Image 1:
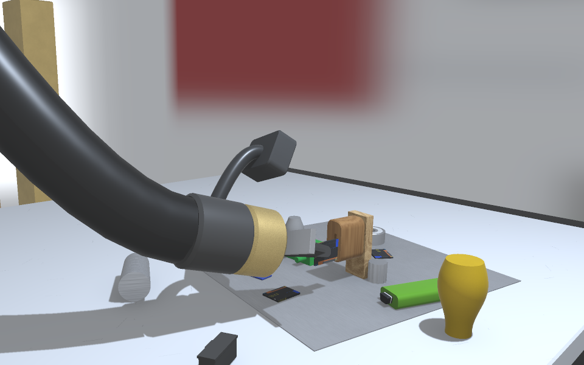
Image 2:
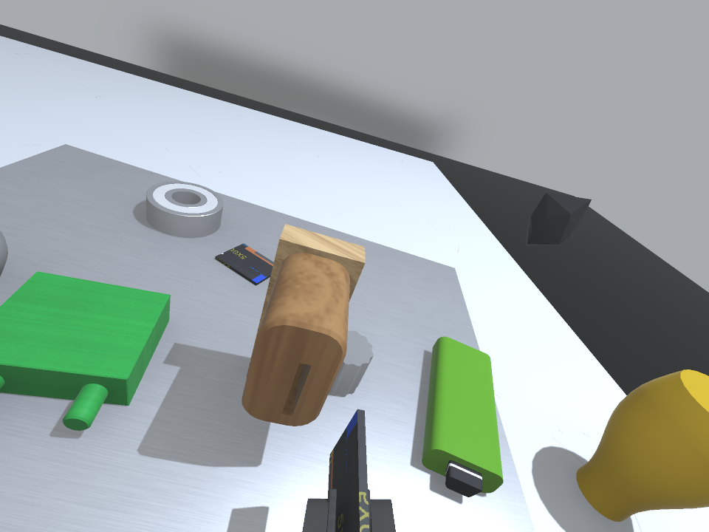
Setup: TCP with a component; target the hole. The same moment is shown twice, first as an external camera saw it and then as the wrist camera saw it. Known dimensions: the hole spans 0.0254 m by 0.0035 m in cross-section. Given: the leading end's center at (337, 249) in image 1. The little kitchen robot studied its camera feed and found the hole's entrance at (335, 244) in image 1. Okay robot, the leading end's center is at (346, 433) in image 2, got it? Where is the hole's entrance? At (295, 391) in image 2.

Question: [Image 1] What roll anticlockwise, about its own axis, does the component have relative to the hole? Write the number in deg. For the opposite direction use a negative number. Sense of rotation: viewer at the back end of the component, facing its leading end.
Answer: -2
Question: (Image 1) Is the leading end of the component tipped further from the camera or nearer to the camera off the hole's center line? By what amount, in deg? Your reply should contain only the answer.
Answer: 2° further
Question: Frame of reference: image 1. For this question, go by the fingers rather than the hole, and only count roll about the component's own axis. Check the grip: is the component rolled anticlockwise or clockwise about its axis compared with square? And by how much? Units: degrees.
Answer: 19° clockwise
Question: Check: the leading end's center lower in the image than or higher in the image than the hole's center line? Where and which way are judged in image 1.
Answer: lower
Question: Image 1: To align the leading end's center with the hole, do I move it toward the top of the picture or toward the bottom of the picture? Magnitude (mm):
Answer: 5.1 mm up
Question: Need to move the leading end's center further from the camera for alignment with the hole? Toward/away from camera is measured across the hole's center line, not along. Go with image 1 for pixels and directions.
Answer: yes
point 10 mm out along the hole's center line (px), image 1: (328, 246)
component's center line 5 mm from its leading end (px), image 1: (333, 250)
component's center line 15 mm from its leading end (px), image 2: (345, 490)
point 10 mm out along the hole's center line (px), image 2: (290, 420)
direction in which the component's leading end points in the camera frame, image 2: [-0.01, -0.57, 0.82]
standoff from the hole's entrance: 11.4 mm
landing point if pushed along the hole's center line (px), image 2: (347, 398)
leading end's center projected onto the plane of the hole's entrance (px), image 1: (345, 247)
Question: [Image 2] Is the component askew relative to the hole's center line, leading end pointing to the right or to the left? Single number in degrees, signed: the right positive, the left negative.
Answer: -2
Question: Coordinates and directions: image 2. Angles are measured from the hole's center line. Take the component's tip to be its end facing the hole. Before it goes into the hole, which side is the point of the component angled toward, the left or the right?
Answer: It's angled toward the left.
